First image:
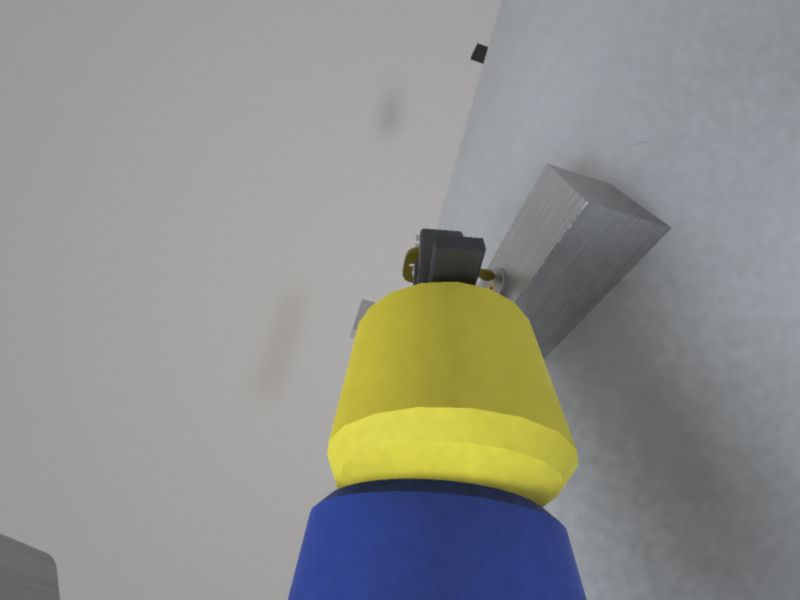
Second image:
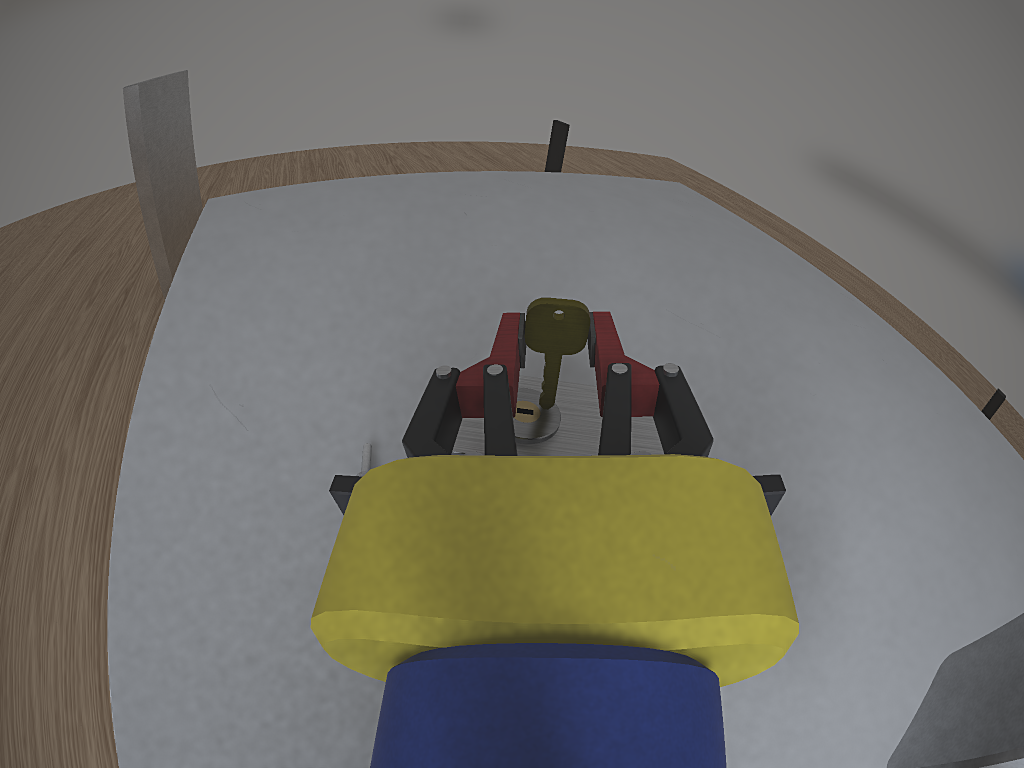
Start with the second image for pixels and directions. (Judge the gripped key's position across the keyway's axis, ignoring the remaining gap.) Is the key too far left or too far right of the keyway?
right
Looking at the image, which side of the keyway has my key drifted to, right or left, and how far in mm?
Right, 7.6 mm
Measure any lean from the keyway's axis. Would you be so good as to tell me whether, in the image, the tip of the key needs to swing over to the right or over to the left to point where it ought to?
It needs to swing 4° over to the left.
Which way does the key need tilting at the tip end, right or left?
Left
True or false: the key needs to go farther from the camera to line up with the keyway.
False
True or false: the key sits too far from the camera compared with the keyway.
True
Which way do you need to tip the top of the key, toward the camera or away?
away
